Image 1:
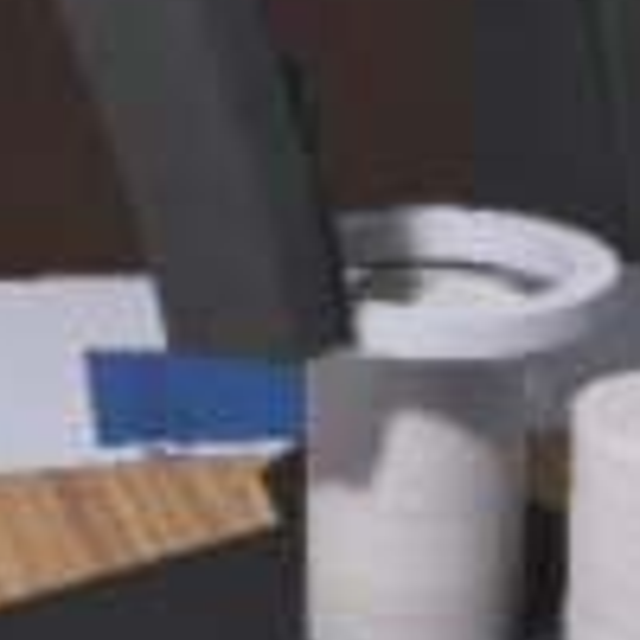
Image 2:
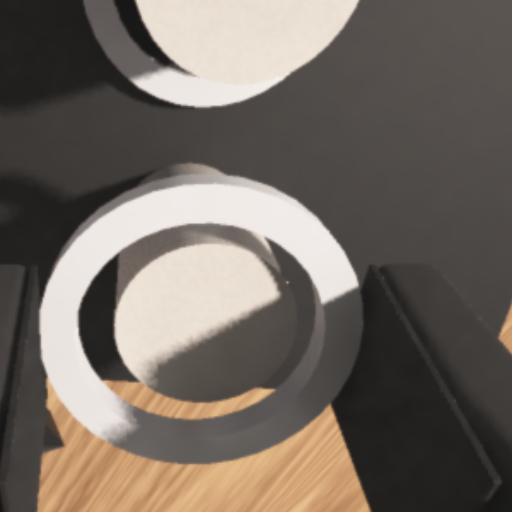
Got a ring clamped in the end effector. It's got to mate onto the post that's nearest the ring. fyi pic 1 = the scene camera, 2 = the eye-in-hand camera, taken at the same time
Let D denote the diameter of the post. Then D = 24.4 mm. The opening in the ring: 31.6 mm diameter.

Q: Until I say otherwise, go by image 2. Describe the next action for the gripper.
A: It's lined up and straight, so push it straight on.
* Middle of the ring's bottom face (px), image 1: (432, 301)
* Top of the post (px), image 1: (418, 304)
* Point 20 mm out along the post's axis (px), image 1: (420, 134)
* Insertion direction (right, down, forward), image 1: [0.04, 0.95, 0.32]
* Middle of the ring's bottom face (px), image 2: (194, 323)
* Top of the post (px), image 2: (205, 328)
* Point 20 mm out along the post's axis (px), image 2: (223, 419)
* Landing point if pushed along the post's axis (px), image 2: (194, 323)
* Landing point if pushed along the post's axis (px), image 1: (432, 303)
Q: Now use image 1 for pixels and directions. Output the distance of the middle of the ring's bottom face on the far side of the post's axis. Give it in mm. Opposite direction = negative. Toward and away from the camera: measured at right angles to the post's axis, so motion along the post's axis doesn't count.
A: 0
